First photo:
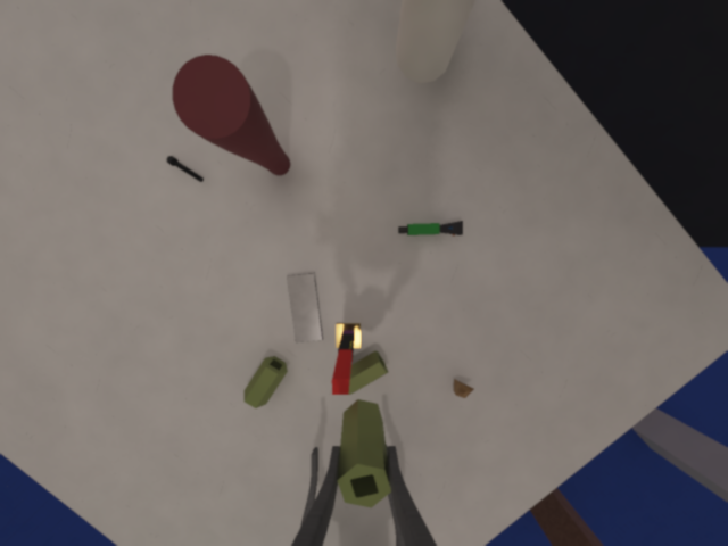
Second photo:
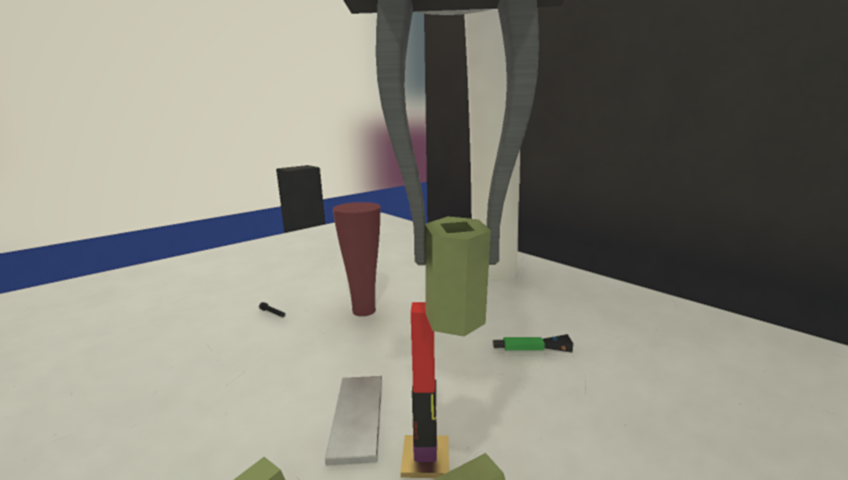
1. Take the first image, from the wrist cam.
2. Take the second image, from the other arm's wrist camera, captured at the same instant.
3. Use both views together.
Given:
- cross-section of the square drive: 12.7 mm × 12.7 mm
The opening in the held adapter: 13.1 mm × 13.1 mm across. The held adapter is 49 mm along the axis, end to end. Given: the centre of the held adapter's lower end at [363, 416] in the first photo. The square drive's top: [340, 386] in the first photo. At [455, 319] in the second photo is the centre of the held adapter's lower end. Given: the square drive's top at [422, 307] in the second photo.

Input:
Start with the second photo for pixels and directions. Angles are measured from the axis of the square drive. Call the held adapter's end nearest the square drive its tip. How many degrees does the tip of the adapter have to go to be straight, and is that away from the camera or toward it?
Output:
4°, toward the camera
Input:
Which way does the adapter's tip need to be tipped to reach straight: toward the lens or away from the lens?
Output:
Toward the lens, by 4°.
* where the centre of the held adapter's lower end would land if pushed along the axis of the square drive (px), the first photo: [363, 412]
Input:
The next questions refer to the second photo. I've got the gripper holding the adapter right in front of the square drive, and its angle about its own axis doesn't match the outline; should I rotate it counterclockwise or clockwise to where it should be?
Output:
Rotate it 15° clockwise.
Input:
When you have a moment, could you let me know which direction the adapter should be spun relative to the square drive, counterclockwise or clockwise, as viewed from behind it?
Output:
Clockwise
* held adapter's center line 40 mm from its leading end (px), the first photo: [364, 469]
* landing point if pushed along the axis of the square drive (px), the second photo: [454, 326]
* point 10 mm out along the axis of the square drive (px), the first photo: [338, 395]
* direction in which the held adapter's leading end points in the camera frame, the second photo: [0.01, 0.93, 0.38]
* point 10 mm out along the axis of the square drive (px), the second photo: [422, 290]
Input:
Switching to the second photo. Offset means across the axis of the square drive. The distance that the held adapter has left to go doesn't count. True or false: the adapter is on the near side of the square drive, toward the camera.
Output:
True
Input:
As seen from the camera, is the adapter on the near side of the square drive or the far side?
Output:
near
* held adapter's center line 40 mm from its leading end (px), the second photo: [456, 245]
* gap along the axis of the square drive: 4.2 mm
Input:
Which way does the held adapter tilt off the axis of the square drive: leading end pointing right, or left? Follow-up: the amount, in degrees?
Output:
left, 1°
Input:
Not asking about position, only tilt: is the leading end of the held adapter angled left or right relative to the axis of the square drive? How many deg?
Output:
left, 1°
